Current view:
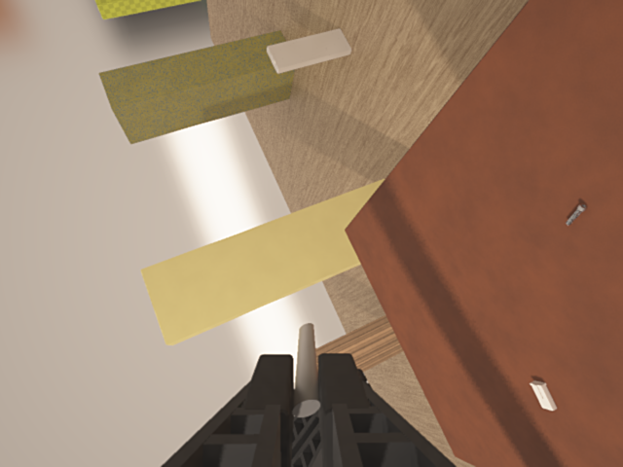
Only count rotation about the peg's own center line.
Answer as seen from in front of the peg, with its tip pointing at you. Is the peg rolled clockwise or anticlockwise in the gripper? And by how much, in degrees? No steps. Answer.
clockwise, 21°

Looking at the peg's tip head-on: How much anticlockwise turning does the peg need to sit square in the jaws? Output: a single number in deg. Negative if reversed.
21

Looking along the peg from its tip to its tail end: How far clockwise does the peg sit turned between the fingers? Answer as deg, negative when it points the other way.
21

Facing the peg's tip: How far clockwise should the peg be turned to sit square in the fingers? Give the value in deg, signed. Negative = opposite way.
-21
